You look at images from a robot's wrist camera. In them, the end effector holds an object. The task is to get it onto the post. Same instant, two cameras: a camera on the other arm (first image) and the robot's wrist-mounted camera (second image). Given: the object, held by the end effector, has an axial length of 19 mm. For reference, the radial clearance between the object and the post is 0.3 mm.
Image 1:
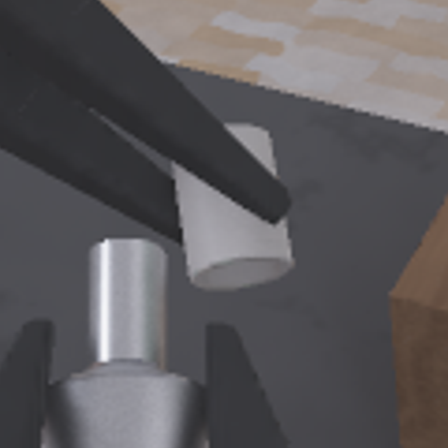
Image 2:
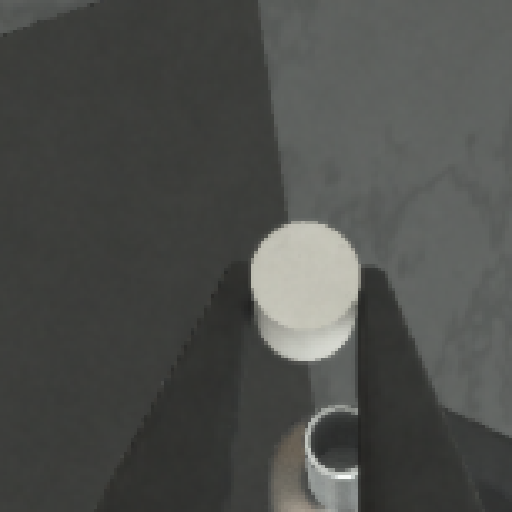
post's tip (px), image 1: x=126, y=253
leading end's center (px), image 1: x=241, y=273
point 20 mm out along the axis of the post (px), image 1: x=127, y=118
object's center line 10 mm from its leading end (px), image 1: x=230, y=205
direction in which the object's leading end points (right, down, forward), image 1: [0.13, 0.88, -0.45]
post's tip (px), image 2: x=340, y=440
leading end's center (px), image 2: x=305, y=311
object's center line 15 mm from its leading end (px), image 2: x=305, y=283
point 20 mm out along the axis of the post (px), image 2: x=335, y=388
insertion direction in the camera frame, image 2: [0.05, 0.60, 0.80]
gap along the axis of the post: 1 mm
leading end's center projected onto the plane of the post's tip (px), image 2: x=306, y=314
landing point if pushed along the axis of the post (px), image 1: x=242, y=282

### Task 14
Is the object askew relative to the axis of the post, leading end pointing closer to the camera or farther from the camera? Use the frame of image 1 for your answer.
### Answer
farther

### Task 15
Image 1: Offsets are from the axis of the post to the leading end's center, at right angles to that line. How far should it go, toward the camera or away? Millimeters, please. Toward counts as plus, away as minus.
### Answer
+11 mm

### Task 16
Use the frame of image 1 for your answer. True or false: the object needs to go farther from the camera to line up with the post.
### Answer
False

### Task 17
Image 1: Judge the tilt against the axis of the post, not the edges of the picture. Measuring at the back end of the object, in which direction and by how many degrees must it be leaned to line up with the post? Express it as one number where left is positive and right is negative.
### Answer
-7°

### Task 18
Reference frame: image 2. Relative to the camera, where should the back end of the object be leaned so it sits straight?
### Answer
Away from the camera

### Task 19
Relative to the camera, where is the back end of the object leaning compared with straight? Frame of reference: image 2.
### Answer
Toward the camera
